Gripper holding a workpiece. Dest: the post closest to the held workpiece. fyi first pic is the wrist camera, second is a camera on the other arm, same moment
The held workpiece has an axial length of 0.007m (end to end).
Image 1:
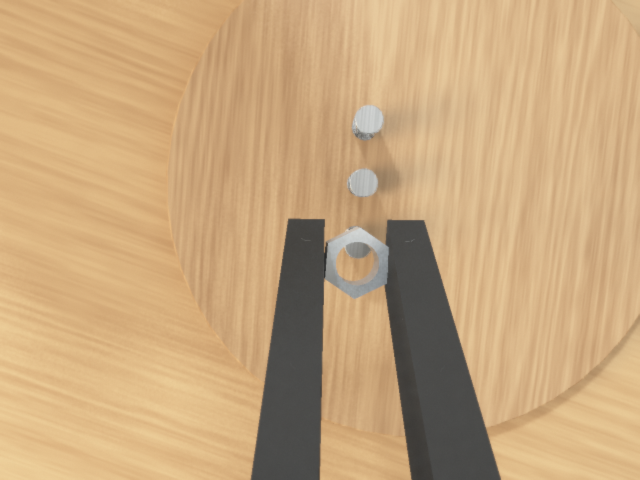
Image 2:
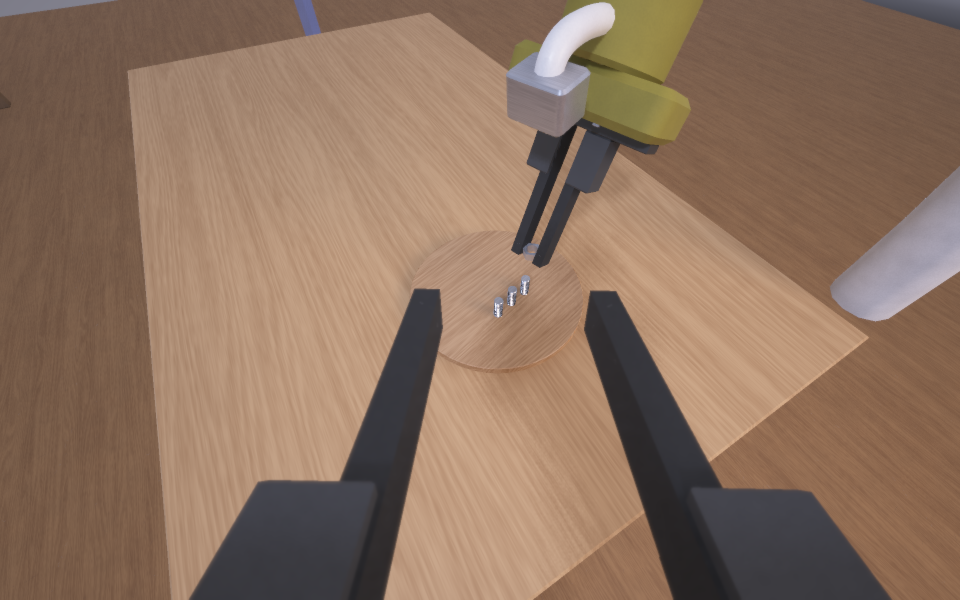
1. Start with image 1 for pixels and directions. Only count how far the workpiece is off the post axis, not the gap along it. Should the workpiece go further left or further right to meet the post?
right
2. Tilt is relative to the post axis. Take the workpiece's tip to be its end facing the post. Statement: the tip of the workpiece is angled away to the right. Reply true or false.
false
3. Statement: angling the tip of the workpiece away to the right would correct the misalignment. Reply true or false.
true
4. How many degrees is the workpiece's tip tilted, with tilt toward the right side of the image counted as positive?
-5°
